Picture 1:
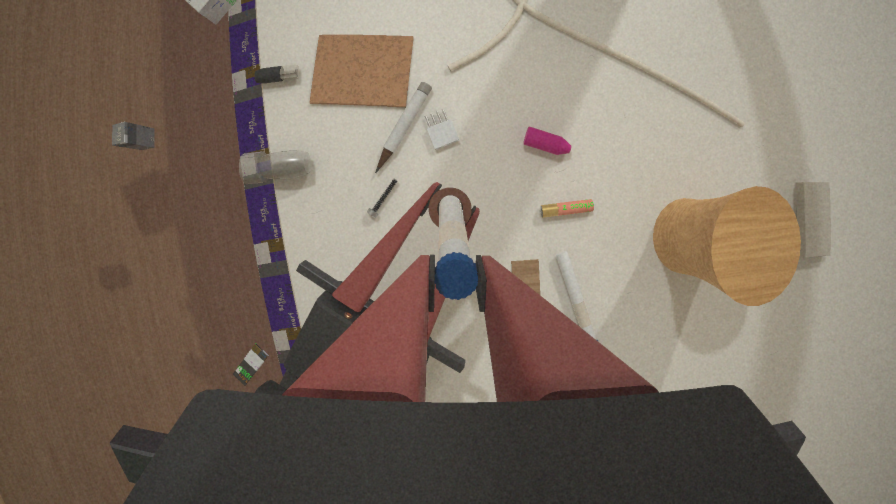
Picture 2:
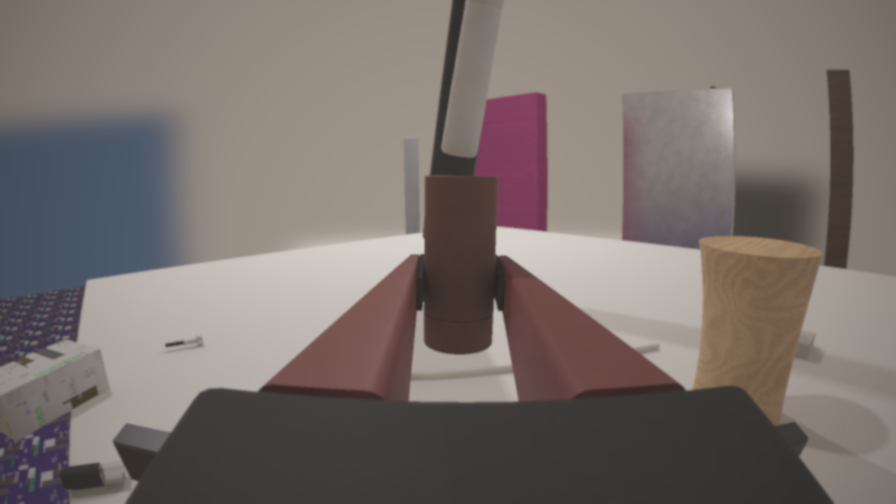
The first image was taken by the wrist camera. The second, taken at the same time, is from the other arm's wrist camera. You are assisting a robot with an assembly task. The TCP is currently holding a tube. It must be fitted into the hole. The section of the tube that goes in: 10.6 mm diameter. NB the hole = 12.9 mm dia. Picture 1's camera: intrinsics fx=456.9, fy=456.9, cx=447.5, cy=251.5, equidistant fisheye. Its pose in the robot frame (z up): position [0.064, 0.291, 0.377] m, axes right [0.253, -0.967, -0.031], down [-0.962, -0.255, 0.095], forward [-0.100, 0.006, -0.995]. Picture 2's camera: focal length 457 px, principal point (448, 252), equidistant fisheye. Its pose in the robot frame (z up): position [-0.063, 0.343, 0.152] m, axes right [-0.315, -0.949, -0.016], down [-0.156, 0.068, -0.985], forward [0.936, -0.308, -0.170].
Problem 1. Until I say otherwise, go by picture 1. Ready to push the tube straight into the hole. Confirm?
No. Tilt the tube's back end 14° toward the top of the picture, pivoting on its tip. Move the tube 1.7 mm toward the bottom of the picture. Then guide it straight in.

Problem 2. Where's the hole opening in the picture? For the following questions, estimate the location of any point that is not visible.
(450, 209)

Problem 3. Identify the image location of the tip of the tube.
(450, 205)

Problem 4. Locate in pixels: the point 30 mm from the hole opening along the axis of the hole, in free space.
(450, 210)

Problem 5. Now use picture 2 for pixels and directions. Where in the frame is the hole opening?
(461, 175)

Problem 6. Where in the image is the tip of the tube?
(458, 153)

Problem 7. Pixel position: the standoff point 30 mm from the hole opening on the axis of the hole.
(462, 75)

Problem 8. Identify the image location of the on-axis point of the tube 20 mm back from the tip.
(470, 87)

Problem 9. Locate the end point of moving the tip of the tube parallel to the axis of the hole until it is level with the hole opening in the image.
(458, 175)

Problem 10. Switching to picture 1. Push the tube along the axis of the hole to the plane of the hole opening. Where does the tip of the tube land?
(450, 205)
